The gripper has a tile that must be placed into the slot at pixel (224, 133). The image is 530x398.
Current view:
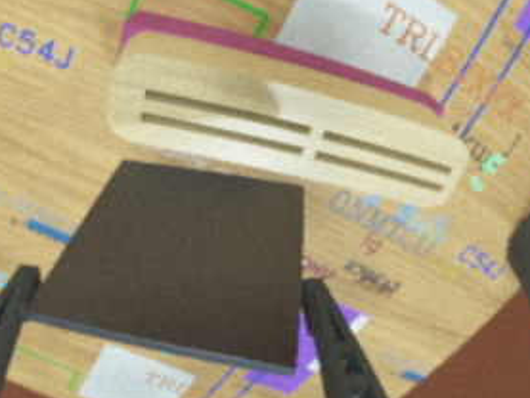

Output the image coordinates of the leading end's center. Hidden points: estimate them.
(211, 175)

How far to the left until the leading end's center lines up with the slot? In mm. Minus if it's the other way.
-7.1

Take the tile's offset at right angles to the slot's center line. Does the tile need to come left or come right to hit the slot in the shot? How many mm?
Right, 7.1 mm

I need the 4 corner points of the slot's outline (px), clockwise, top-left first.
(141, 111), (304, 147), (301, 156), (139, 121)

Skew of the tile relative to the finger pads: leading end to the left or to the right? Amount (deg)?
11.6 degrees right

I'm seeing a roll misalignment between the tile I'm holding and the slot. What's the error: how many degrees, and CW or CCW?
10.3° CCW

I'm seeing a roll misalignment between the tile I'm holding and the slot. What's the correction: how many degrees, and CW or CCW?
10.3° CW

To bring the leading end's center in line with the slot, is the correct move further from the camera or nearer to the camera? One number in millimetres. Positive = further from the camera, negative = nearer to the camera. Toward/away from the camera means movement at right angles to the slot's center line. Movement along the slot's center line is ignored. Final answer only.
-4.3

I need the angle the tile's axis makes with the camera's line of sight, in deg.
31.5

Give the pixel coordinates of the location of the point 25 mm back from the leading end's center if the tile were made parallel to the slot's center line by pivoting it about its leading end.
(214, 213)

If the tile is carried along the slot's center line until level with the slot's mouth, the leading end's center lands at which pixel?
(208, 145)

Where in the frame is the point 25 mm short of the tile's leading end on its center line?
(199, 213)

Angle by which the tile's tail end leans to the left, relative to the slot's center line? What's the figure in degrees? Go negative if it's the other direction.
+11.6

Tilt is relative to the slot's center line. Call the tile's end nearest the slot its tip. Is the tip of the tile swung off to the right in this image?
Yes.
